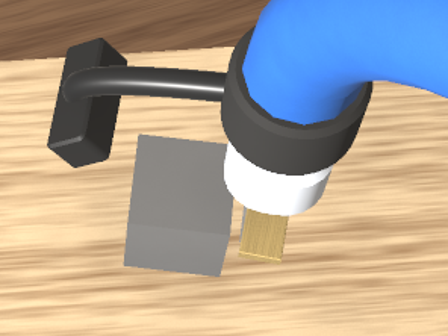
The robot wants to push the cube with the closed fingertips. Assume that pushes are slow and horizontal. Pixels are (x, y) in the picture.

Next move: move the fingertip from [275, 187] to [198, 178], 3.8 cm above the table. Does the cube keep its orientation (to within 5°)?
No
